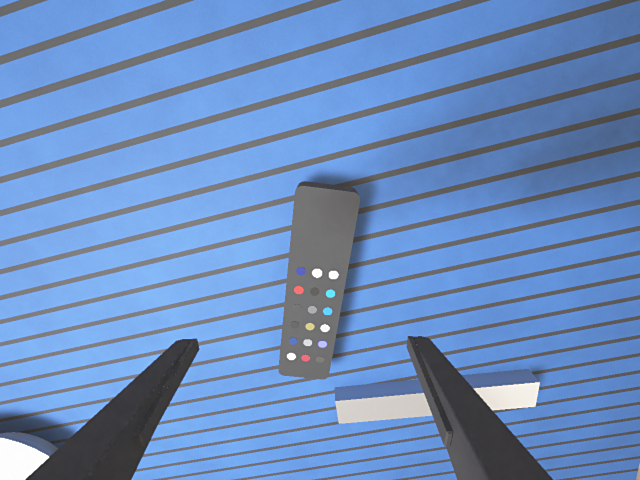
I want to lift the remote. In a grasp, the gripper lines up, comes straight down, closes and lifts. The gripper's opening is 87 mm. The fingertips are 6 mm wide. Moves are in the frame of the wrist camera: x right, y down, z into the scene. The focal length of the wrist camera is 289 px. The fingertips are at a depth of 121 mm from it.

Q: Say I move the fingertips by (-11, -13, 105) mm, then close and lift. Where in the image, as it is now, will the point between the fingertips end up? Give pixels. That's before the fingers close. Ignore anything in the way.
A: (295, 277)

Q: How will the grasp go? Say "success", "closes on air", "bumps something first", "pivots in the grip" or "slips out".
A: success
